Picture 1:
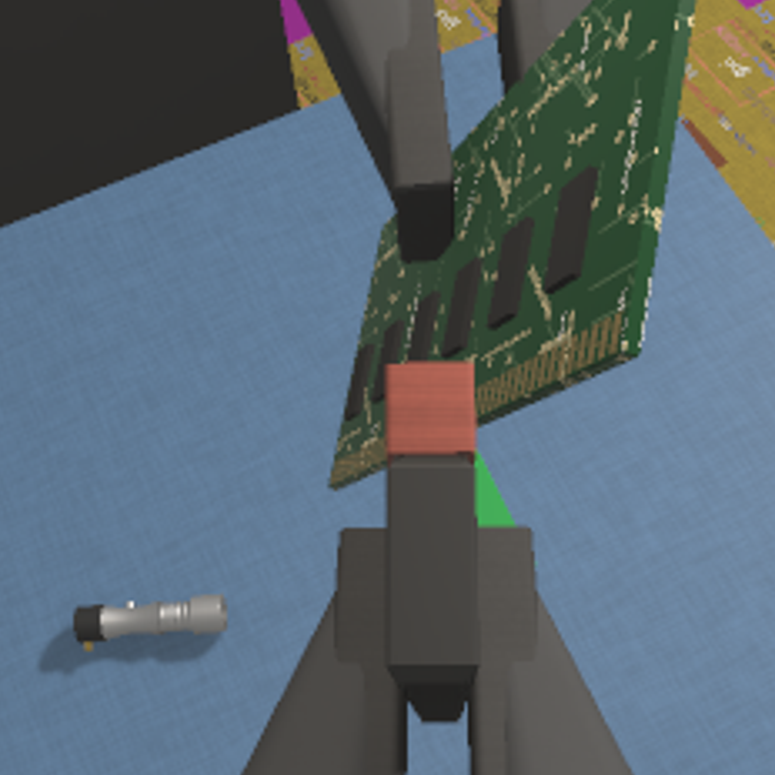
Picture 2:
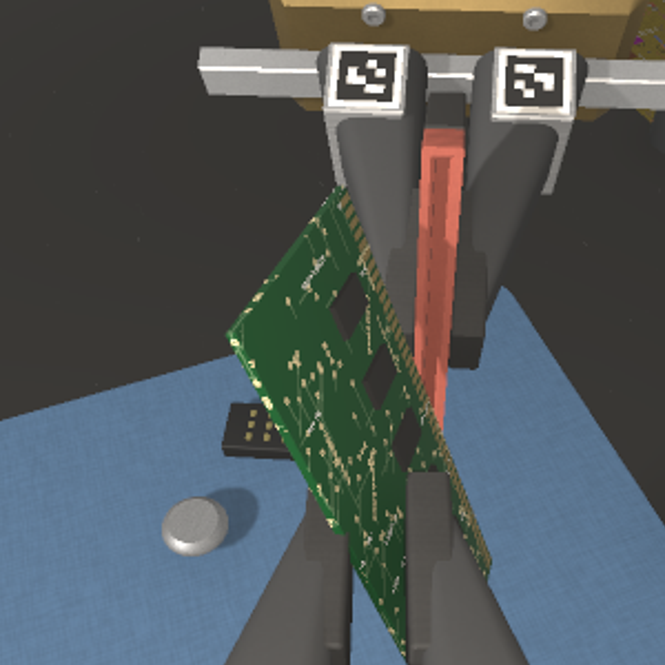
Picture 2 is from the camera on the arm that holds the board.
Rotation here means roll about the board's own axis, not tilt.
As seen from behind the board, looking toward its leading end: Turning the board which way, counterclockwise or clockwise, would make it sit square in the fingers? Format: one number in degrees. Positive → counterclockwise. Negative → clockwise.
-21

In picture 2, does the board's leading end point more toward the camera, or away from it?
away
